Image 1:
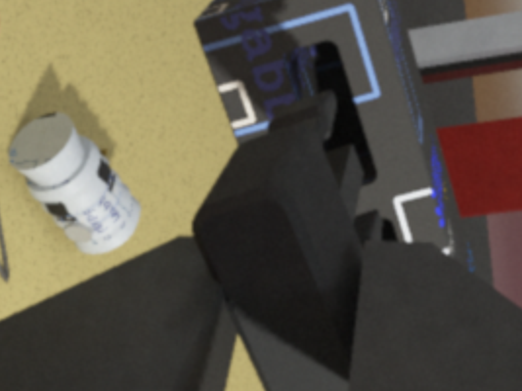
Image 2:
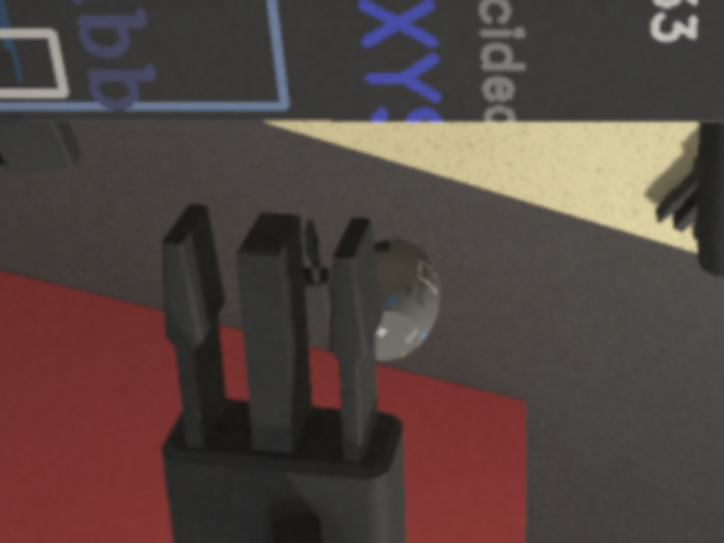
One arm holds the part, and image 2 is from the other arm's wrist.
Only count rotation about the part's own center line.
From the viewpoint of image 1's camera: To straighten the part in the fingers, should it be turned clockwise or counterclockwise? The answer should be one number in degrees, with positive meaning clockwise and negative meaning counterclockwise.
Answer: 21.1

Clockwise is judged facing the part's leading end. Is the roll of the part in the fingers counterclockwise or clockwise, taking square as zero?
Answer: clockwise
